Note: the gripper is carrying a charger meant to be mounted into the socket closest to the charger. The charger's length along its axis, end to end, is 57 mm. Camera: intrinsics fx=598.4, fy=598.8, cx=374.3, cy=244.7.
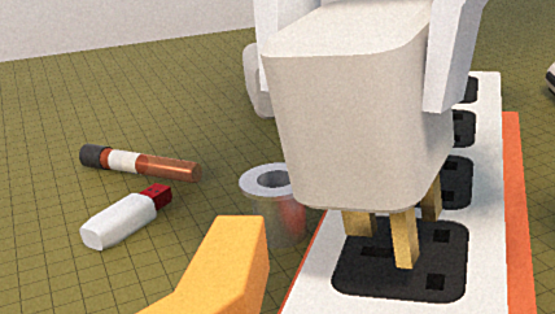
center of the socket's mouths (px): [403, 254]
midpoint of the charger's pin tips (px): [387, 235]
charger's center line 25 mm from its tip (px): [375, 150]
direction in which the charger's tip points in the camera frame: [0.13, 0.83, 0.54]
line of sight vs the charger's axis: 58 deg
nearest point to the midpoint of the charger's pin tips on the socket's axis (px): [404, 236]
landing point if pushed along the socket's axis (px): [387, 253]
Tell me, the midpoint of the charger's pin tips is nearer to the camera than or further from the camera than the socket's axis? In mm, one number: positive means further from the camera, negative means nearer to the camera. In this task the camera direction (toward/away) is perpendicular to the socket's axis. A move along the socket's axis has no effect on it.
0.3
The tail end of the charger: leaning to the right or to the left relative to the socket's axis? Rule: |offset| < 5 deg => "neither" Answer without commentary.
left
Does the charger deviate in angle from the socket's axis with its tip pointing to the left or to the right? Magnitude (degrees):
7 deg right
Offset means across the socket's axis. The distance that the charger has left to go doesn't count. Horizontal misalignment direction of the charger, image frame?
left
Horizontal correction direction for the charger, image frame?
right
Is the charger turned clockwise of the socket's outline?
Yes.
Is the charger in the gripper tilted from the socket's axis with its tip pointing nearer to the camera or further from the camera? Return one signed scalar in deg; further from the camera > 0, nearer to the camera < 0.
0
